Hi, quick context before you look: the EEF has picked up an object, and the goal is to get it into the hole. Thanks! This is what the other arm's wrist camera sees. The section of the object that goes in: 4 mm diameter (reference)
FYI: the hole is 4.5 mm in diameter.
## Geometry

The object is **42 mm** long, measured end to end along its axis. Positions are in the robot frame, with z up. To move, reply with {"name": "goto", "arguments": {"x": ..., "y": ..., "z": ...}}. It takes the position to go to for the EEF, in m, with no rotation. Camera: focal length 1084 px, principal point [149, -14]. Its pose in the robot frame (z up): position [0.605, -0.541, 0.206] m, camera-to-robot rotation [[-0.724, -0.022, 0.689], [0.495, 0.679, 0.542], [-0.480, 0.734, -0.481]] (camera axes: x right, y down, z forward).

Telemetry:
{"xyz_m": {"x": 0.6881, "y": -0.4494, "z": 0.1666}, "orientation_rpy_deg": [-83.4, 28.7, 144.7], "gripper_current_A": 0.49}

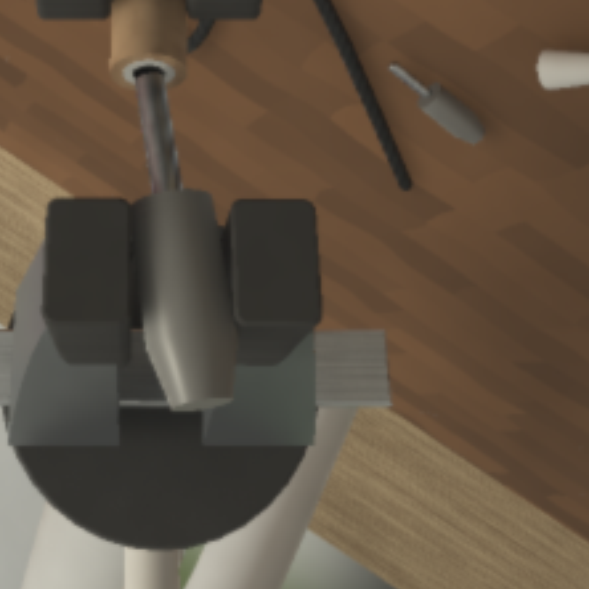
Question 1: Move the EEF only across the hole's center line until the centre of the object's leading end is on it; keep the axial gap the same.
{"name": "goto", "arguments": {"x": 0.6881, "y": -0.4494, "z": 0.1666}}
